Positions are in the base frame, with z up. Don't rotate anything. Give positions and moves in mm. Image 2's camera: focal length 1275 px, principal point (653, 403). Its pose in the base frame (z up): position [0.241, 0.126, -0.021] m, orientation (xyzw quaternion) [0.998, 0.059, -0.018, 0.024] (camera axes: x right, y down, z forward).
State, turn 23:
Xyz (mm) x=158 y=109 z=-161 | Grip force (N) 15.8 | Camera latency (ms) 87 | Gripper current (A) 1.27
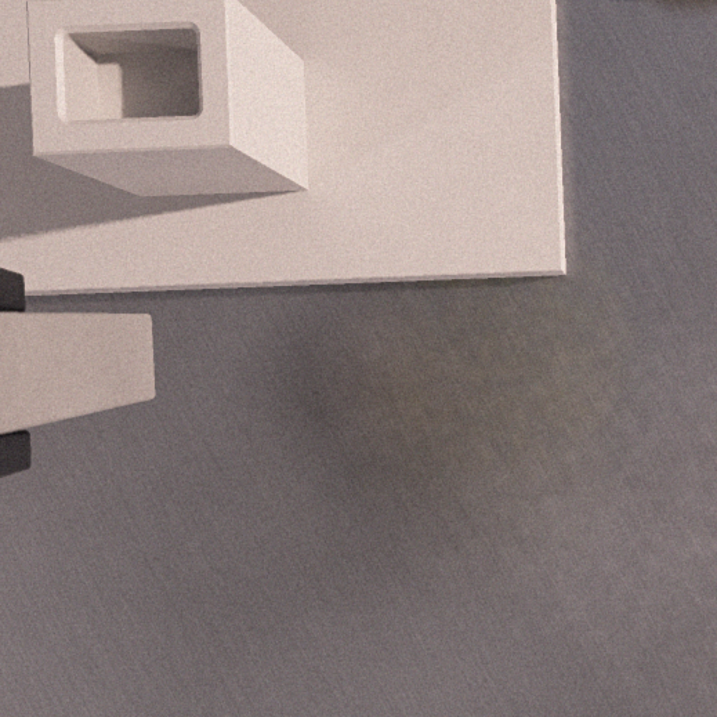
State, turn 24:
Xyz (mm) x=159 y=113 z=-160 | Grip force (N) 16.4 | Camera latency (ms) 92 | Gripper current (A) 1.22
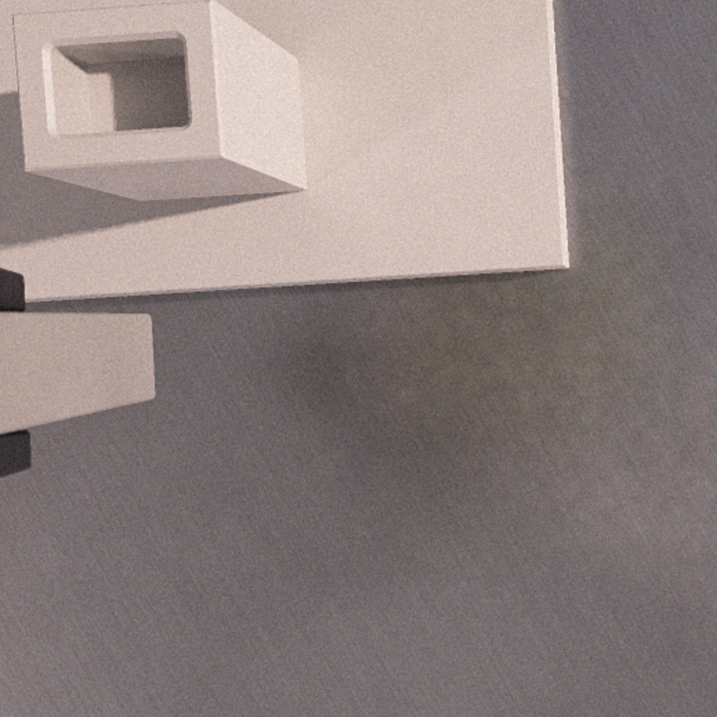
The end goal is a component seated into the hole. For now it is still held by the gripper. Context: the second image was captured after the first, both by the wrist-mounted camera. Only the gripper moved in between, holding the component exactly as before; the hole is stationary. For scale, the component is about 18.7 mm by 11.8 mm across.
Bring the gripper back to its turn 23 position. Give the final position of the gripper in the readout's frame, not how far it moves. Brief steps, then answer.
Now at x=159 y=113 z=-160
Move by x=-1 y=-4 z=-1
x: 159 - 1 = 158
y: 113 - 4 = 109
z: -160 - 1 = -161
Answer: x=158 y=109 z=-161
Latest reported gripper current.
1.22 A
